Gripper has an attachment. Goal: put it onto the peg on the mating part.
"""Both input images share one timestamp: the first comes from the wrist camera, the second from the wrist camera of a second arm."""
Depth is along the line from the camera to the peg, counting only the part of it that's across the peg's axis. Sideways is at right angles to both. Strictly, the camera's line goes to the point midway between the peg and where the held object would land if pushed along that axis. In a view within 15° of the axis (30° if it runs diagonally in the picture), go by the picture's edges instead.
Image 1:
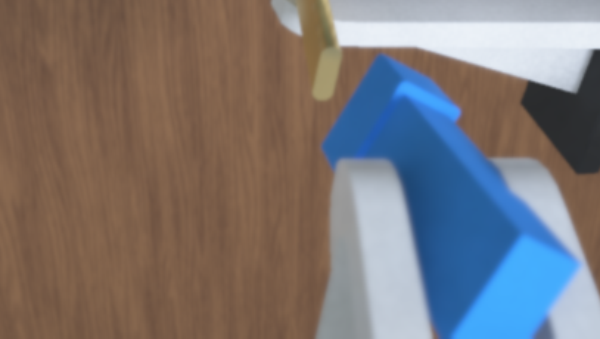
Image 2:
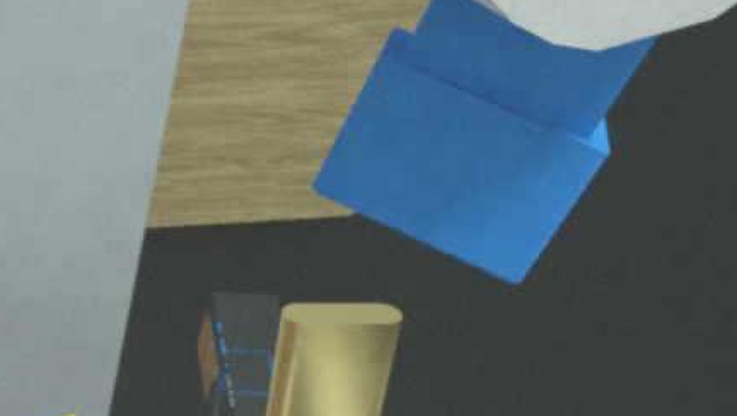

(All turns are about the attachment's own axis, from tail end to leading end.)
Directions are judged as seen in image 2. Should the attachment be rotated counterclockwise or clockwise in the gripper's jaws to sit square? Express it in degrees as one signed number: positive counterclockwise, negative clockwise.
+30
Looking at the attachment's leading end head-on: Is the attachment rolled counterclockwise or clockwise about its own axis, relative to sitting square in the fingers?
counterclockwise
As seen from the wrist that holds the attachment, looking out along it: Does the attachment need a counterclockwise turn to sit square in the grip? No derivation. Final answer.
yes
